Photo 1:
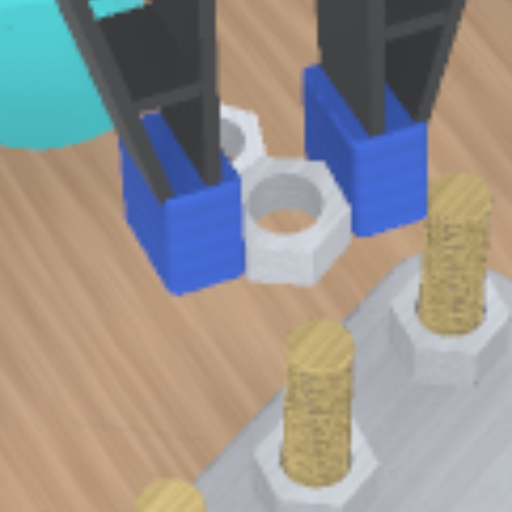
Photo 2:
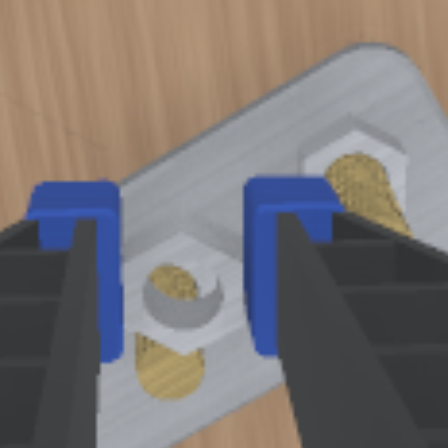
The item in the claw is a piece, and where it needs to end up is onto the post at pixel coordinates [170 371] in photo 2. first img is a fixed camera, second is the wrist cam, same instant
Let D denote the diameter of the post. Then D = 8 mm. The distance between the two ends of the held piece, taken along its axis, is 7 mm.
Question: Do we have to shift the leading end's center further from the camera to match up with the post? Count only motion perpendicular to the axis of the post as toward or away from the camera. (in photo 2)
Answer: yes

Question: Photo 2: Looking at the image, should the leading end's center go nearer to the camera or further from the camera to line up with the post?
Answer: further

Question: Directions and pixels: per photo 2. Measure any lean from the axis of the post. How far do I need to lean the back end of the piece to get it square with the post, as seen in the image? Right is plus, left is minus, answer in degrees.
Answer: 5°

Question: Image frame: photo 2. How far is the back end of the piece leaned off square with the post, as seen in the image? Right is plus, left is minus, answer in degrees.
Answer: -5°
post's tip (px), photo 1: (320, 344)
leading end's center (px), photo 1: (287, 239)
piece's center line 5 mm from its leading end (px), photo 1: (286, 213)
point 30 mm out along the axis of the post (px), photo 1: (327, 165)
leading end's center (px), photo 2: (185, 265)
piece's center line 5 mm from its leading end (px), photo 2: (183, 287)
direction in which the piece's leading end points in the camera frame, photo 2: [0.01, -0.42, 0.91]
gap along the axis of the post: 2 mm
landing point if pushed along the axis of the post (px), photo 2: (185, 258)
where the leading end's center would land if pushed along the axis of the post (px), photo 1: (287, 250)

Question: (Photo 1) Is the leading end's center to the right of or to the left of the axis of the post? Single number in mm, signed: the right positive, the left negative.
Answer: -4

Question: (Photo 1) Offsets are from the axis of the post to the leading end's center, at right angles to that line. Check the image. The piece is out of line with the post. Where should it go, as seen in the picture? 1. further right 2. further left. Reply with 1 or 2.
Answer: 1
